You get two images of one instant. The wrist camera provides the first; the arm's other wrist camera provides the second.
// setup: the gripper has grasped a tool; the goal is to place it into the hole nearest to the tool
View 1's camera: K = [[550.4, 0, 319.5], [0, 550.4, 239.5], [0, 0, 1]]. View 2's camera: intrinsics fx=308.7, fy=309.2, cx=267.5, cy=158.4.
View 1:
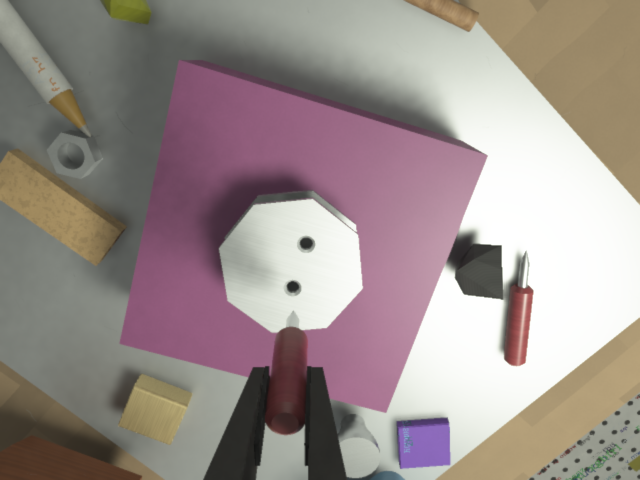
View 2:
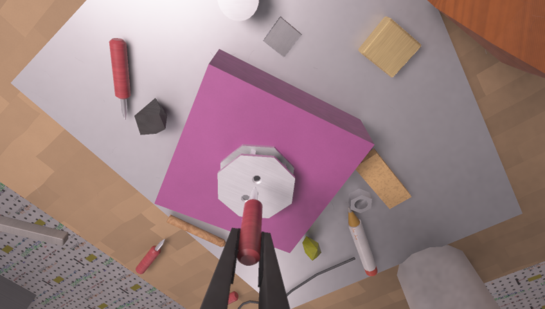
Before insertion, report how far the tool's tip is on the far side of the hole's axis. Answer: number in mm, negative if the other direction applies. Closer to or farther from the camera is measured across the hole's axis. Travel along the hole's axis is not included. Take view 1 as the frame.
+3.5
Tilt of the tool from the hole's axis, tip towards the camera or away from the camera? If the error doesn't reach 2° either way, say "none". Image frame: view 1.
towards
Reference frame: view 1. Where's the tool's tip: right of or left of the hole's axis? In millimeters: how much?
1.4 mm right
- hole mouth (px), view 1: (292, 288)
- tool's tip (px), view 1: (293, 311)
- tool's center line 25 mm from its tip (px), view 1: (290, 347)
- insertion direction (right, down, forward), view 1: [0.00, -0.31, 0.95]
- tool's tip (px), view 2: (255, 187)
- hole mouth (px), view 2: (257, 179)
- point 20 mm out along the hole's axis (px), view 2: (255, 197)
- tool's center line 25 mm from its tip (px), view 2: (252, 210)
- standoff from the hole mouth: 13.8 mm
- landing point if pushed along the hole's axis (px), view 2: (256, 175)
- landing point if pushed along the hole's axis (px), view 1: (295, 296)
